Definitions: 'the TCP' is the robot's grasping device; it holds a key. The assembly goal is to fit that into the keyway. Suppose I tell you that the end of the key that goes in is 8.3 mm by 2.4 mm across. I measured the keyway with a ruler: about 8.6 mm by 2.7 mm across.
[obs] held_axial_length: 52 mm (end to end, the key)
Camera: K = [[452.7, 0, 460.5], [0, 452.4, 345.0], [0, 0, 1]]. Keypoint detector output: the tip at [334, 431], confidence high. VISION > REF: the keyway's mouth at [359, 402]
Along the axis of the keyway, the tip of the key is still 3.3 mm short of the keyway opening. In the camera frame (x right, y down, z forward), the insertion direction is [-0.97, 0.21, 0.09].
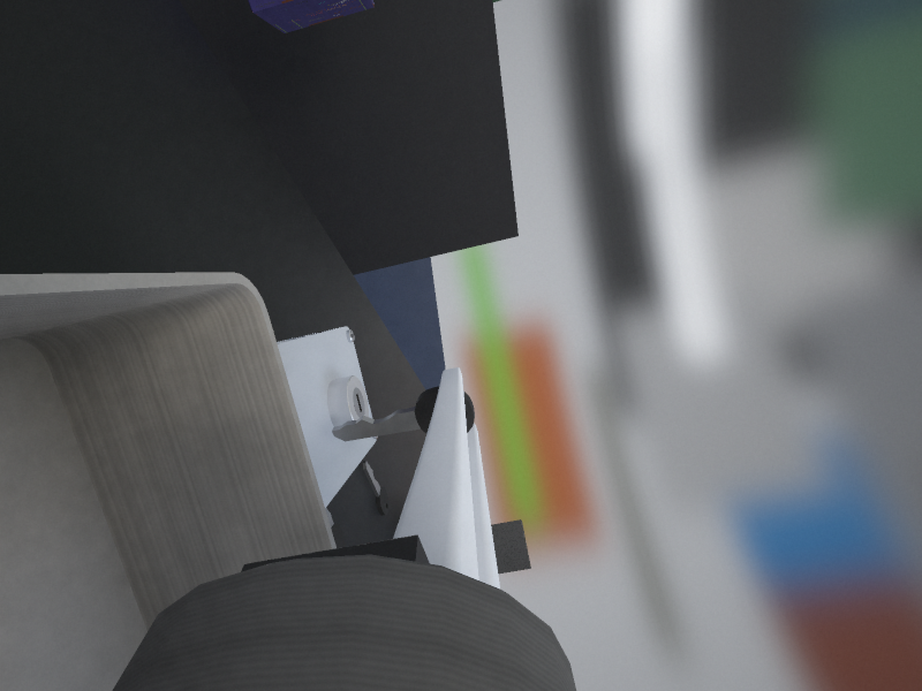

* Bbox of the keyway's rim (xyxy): [355, 393, 362, 412]
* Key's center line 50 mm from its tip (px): [468, 409]
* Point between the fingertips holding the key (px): [461, 401]
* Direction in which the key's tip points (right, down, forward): [-0.97, 0.19, 0.18]
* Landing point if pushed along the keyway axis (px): [325, 433]
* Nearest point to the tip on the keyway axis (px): [365, 401]
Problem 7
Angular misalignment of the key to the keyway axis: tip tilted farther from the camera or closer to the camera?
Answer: Farther
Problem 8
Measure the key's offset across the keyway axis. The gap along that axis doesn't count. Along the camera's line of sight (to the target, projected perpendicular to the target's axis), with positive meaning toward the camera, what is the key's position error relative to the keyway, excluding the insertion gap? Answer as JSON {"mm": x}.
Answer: {"mm": 41.1}
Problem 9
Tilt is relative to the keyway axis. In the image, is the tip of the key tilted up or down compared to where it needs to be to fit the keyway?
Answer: up
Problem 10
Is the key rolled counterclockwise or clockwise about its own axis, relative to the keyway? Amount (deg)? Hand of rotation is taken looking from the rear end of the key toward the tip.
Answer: Counterclockwise, 20.7 degrees
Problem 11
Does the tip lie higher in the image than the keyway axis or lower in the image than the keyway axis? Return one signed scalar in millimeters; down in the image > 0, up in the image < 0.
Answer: 9.3
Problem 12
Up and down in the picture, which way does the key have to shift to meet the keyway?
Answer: Up
